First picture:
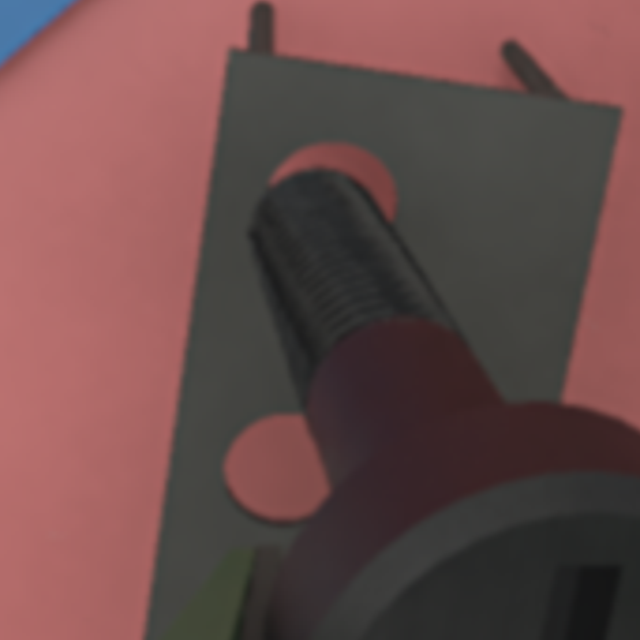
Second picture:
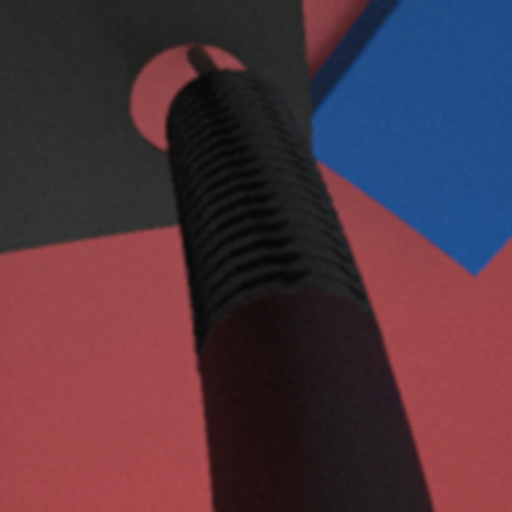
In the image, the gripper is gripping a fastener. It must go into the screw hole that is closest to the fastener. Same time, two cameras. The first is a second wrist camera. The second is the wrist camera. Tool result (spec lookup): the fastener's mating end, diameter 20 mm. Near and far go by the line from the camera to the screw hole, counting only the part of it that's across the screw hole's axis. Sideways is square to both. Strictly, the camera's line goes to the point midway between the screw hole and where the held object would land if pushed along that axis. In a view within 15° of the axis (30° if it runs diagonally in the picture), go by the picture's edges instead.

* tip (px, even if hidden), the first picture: x=314, y=228
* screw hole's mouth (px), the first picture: x=332, y=206
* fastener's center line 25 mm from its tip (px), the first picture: x=343, y=289
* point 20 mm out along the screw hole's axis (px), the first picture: x=338, y=249
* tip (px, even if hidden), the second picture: x=229, y=126
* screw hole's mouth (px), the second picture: x=194, y=104
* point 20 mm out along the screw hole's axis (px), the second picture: x=224, y=154
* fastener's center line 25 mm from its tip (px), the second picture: x=252, y=205
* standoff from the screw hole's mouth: 11.1 mm
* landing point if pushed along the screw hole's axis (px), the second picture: x=212, y=100
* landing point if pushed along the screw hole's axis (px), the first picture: x=312, y=205

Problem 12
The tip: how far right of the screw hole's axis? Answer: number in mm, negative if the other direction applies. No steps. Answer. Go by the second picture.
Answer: 2.9

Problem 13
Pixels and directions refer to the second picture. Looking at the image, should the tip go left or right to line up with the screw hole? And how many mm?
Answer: 2.9 mm left
